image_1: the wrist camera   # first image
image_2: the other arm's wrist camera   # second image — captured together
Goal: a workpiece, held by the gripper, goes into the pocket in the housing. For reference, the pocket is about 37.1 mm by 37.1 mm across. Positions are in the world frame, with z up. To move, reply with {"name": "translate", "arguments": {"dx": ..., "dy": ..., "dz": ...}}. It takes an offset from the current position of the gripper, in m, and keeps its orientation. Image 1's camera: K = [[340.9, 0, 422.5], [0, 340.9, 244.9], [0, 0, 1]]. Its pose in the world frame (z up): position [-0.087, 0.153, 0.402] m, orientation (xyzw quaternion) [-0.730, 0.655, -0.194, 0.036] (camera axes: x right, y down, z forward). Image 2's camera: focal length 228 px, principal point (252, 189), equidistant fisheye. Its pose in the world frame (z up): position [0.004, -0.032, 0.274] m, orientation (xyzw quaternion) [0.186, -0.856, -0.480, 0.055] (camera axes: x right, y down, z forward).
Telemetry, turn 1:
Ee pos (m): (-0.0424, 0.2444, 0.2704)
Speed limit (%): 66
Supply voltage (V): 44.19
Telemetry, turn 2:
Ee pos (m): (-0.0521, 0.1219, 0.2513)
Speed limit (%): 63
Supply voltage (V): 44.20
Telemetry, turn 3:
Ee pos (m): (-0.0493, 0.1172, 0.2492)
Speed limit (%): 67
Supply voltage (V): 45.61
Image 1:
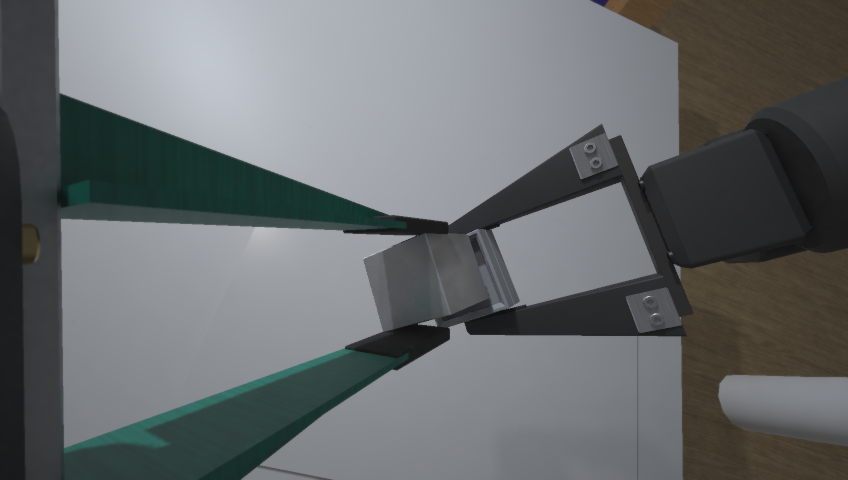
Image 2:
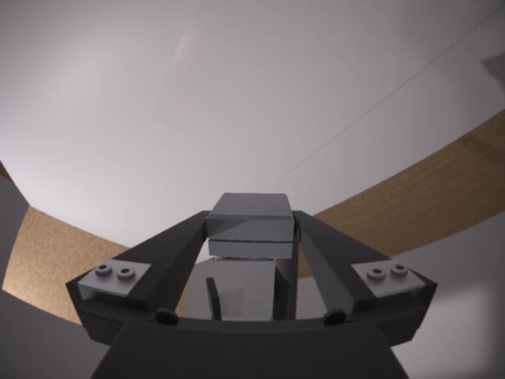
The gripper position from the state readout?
(-0.0493, 0.1172, 0.2492)
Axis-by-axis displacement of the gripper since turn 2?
(0.0028, -0.0047, -0.0021)
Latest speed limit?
67%
